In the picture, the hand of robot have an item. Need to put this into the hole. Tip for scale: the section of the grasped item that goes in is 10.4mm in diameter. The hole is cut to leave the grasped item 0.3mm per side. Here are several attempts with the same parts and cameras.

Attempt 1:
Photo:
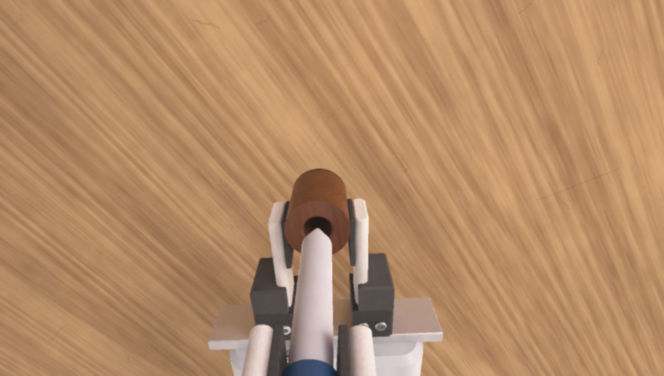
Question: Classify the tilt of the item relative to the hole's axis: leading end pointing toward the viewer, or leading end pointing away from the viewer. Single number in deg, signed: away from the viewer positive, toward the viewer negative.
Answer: 0.0

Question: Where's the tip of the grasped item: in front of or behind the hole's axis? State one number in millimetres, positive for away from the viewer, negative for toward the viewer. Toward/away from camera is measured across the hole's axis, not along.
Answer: 0

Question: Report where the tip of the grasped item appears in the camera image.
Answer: (317, 231)

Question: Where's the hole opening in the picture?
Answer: (317, 230)

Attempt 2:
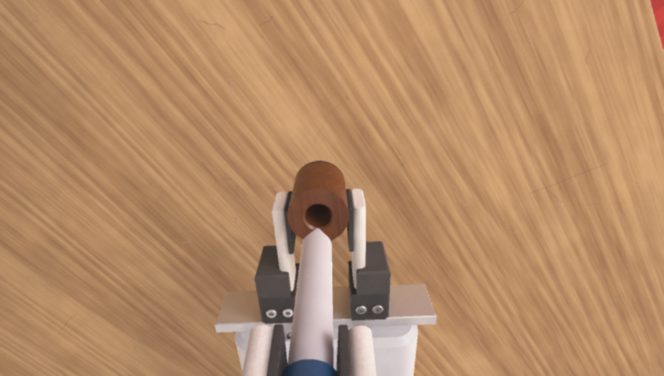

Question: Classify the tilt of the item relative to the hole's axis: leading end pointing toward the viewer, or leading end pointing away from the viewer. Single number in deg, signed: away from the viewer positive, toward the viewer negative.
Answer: 0.0

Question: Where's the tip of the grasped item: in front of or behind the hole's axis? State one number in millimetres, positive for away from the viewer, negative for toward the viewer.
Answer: 0

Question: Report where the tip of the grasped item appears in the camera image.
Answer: (317, 231)

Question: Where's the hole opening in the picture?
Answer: (318, 216)

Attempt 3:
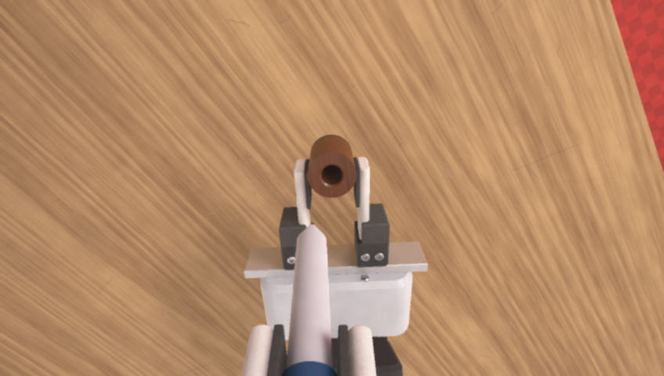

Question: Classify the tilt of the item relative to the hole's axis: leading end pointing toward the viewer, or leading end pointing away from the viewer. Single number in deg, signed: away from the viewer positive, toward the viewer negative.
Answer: -2.0

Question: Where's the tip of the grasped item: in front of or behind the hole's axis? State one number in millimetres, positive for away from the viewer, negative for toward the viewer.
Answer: 0

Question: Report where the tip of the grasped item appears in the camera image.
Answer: (311, 227)

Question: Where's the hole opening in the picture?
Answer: (331, 175)

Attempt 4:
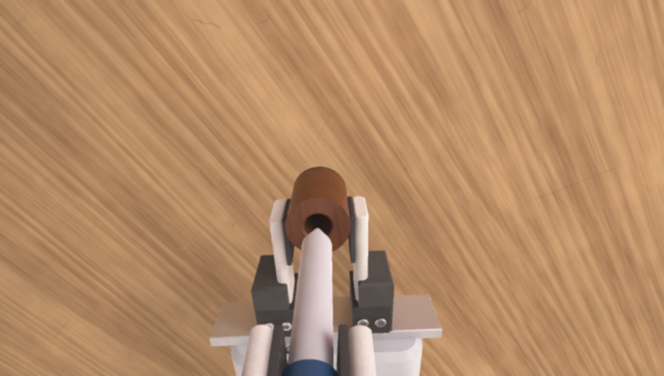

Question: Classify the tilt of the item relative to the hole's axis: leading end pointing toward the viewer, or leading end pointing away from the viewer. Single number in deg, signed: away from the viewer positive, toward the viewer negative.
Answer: 0.0

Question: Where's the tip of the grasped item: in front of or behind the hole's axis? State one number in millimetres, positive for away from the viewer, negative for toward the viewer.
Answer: 0

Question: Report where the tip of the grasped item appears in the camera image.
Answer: (317, 231)

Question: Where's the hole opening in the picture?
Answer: (318, 227)

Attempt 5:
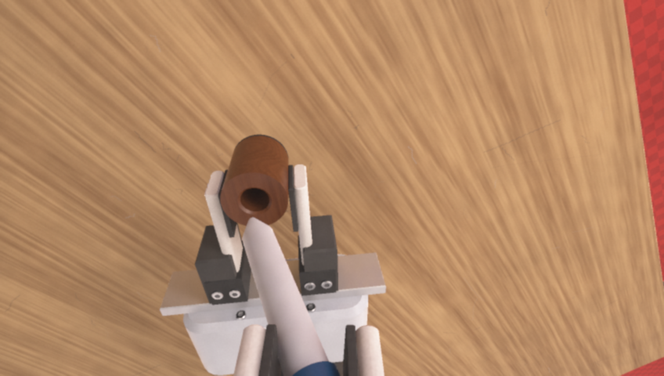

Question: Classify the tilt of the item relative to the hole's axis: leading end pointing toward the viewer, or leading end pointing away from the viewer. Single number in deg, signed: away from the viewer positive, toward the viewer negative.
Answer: +4.3

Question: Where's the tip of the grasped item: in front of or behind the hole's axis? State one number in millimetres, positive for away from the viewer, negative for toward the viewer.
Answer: +2

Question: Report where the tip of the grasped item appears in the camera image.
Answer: (252, 220)

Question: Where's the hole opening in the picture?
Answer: (254, 201)

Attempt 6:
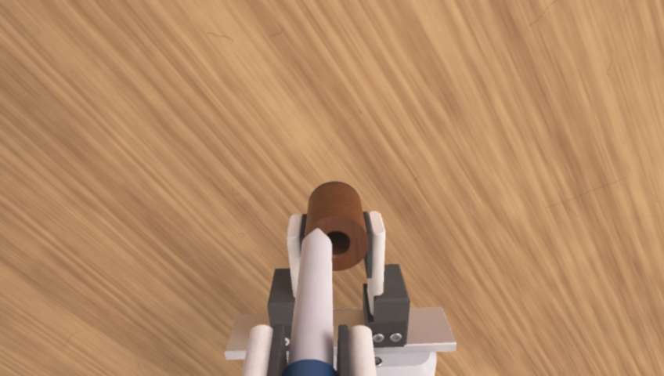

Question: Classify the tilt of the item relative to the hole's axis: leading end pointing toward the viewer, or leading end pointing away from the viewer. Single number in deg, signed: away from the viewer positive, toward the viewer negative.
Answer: 0.0

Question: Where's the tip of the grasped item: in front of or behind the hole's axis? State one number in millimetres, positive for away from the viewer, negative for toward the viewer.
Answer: -6

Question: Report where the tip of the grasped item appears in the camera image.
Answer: (317, 231)

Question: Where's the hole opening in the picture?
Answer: (336, 244)

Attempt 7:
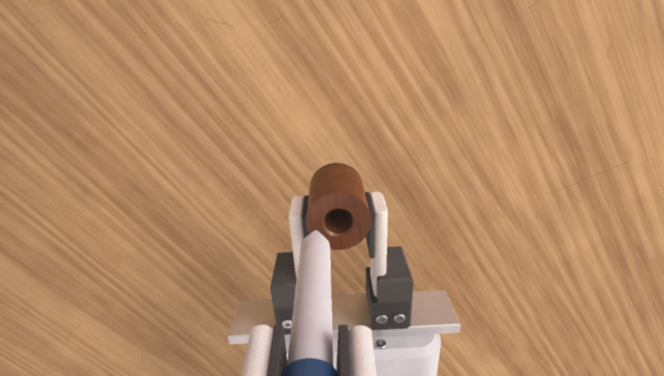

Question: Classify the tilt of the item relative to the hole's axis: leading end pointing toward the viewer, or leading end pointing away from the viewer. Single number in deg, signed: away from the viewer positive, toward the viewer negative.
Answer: +0.7

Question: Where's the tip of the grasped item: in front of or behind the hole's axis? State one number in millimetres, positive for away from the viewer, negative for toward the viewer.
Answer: +3

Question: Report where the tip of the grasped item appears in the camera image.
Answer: (315, 233)

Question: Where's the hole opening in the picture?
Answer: (338, 222)
